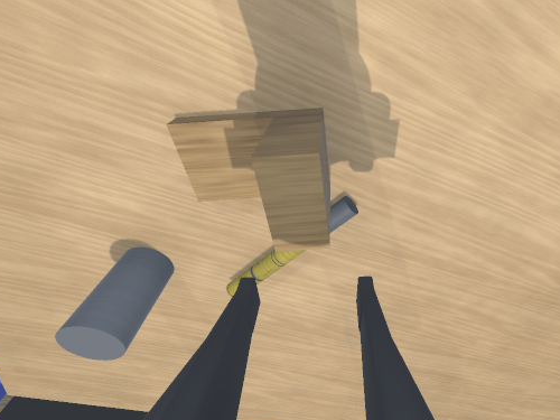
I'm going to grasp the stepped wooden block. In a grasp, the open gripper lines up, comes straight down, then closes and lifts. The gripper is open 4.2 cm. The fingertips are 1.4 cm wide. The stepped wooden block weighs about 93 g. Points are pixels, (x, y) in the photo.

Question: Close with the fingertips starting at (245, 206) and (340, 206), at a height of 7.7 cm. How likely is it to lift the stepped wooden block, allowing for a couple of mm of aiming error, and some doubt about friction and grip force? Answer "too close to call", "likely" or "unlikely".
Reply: unlikely
